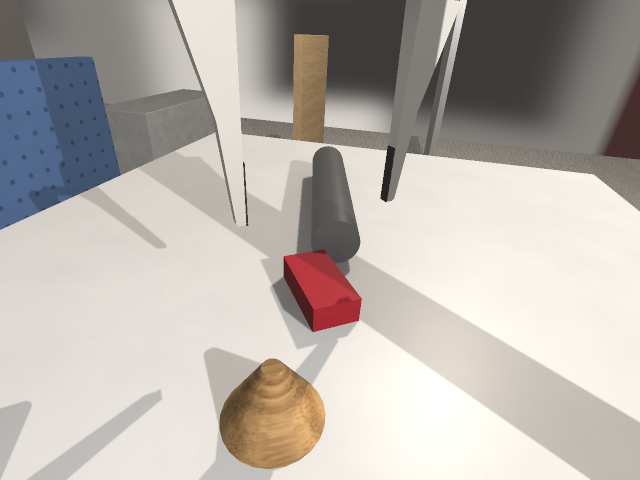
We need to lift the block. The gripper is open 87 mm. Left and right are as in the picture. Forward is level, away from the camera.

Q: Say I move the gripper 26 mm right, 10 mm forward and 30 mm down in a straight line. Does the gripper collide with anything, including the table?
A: No.
